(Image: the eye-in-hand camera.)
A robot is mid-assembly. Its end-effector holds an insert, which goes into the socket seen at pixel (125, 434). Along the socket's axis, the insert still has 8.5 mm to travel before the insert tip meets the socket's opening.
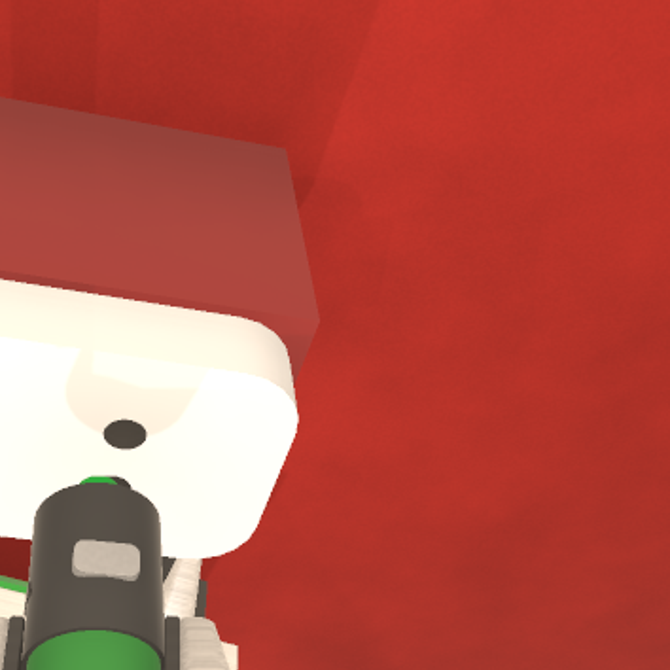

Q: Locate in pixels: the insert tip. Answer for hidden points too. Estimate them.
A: (98, 488)

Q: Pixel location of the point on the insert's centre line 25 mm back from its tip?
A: (94, 633)

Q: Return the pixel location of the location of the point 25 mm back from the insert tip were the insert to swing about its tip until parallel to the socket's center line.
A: (88, 633)

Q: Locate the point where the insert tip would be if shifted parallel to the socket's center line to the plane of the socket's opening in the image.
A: (101, 448)

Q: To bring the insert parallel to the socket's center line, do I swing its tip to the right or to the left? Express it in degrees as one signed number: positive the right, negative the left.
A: 2

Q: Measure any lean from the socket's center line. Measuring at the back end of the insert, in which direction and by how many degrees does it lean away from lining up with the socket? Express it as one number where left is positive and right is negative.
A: -2°

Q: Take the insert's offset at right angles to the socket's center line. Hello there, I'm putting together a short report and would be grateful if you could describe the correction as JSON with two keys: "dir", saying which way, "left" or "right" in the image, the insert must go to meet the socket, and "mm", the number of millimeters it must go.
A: {"dir": "right", "mm": 3.8}

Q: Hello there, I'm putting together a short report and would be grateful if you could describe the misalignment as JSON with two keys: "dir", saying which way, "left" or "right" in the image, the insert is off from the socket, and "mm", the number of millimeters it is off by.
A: {"dir": "left", "mm": 3.8}

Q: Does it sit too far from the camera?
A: Yes.

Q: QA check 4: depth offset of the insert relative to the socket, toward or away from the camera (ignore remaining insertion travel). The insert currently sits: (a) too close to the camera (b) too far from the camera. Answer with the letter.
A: b

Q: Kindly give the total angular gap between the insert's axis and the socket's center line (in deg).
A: 2 degrees
